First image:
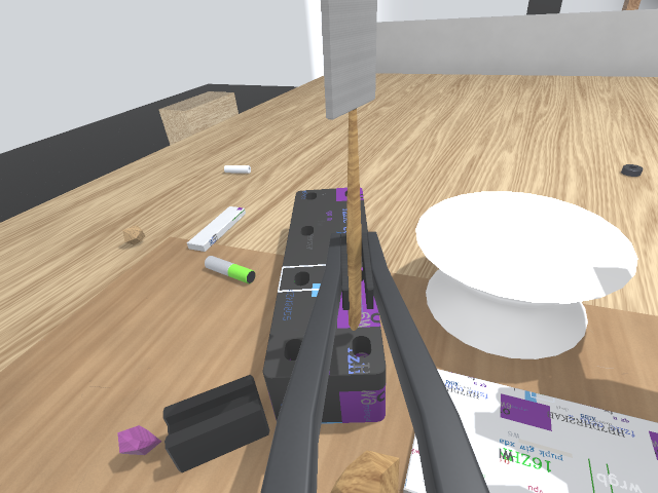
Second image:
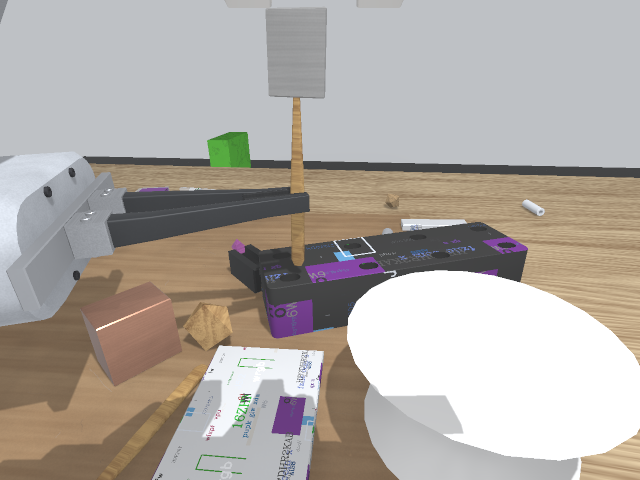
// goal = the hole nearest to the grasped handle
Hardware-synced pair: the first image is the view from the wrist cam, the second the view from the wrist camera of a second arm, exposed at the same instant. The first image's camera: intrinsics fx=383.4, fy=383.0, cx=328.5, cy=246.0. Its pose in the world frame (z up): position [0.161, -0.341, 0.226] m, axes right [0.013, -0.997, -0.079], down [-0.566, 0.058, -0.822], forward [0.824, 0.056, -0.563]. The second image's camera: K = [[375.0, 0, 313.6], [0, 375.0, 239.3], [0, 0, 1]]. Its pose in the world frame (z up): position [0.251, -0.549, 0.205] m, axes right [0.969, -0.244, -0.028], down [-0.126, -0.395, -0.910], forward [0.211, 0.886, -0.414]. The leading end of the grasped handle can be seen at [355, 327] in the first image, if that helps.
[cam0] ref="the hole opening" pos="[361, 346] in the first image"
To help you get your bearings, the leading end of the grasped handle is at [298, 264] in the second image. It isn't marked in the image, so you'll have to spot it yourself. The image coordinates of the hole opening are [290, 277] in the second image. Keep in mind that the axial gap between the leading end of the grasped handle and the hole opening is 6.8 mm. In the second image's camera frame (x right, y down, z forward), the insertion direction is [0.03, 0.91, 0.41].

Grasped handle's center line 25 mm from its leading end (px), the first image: [354, 285]
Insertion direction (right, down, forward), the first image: [0.08, 0.82, 0.56]
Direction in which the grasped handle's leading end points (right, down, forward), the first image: [0.04, 0.84, 0.54]
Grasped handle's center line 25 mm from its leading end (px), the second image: [297, 229]
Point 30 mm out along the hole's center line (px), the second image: [287, 234]
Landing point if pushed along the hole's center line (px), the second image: [298, 274]
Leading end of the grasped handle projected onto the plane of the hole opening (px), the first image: [355, 336]

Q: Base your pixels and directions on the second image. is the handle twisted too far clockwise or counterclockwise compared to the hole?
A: clockwise

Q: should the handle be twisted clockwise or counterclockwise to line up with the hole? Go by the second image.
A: counterclockwise

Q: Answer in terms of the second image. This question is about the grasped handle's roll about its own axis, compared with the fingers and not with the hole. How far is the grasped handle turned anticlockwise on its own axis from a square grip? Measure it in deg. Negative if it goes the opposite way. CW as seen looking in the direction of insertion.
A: -30

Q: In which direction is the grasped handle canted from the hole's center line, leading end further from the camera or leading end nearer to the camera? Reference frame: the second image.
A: Further

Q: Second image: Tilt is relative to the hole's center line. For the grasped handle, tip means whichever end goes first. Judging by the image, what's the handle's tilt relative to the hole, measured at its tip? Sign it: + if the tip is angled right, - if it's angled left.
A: -2°

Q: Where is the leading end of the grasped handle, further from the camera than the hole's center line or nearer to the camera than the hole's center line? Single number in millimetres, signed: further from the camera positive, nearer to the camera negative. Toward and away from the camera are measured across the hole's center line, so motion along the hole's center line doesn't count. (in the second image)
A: 3.5

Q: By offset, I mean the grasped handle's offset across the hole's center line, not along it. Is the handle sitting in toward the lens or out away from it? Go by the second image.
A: out
